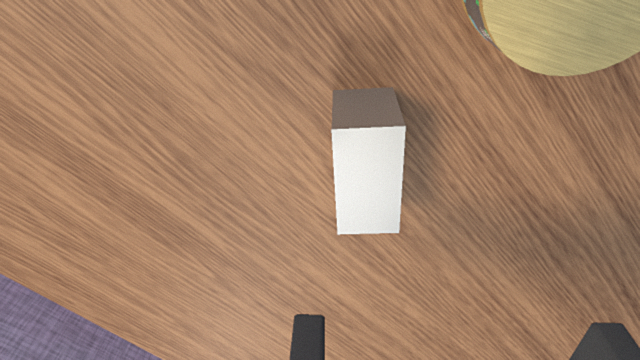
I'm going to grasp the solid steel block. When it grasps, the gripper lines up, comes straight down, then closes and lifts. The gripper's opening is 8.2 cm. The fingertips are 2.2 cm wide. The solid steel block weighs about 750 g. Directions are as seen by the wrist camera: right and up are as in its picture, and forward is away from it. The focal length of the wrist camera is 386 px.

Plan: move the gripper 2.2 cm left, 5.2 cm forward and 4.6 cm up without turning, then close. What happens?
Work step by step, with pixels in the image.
Open fingertips: [276, 193] and [452, 196]
Their height above the table: 5.7 cm
Way in: clear.
Between the pads: nothing. They close 1.0 cm short of it.
Answer: The fingers miss it, and close on air.
